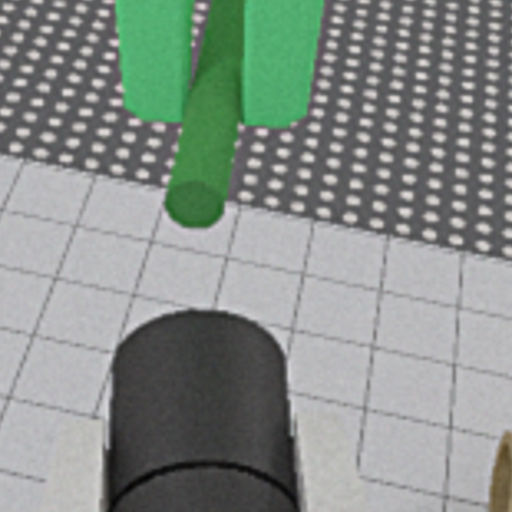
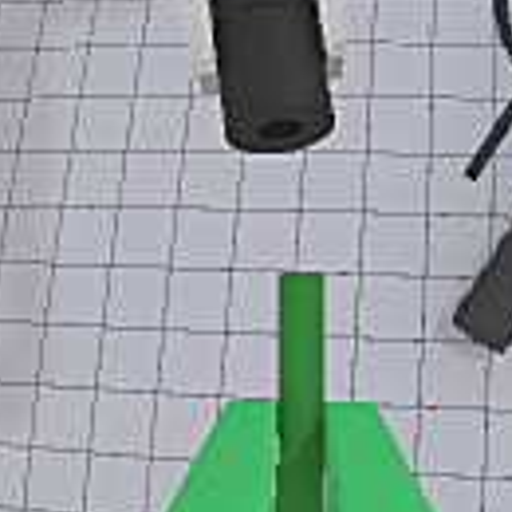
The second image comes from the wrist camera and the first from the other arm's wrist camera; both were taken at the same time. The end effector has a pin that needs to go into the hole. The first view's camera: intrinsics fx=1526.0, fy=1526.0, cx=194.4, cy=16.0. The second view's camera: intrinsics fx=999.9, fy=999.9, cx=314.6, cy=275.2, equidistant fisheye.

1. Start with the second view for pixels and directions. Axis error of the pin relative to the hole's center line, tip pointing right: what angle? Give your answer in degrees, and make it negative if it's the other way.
8.4
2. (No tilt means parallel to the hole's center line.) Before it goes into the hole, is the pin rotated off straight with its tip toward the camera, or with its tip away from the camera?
It's rotated with its tip toward the camera.
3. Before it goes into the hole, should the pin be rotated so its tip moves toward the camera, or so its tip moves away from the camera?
It should be rotated so its tip moves away from the camera.
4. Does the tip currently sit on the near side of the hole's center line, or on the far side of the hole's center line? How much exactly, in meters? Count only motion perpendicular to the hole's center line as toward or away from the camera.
0.0000 m
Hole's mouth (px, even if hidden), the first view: (198, 370)
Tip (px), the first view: (194, 205)
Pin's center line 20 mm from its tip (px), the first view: (215, 102)
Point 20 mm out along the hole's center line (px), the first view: (194, 220)
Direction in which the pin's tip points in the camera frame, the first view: [-0.12, 0.48, -0.87]
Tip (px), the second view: (300, 275)
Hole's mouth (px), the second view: (280, 130)
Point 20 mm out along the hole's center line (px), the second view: (299, 259)
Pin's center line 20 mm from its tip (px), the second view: (300, 421)
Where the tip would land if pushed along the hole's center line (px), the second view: (279, 130)
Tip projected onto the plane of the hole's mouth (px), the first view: (199, 370)
